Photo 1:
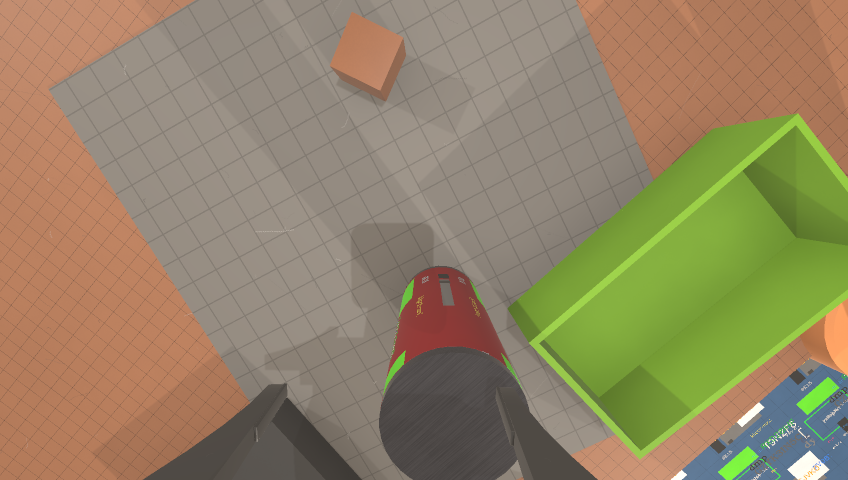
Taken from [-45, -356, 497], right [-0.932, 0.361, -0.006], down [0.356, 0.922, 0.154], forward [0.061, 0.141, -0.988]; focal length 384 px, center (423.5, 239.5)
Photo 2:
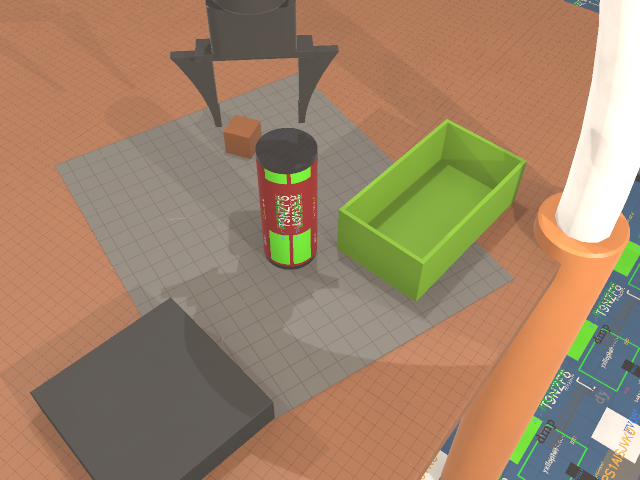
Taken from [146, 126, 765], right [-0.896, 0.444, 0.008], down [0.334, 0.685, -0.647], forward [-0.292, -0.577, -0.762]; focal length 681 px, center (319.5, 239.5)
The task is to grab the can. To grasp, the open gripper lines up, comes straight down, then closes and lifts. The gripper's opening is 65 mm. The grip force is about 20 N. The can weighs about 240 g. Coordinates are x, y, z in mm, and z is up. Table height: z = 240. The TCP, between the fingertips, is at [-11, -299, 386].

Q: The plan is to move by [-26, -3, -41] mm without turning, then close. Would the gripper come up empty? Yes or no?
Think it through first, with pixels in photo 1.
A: Open fingertips: [377, 309] and [536, 311]
Their height above the table: 105 mm
Way in: clear.
Between the pads: nothing. They close 3 mm to the side of it.
Answer: Yes
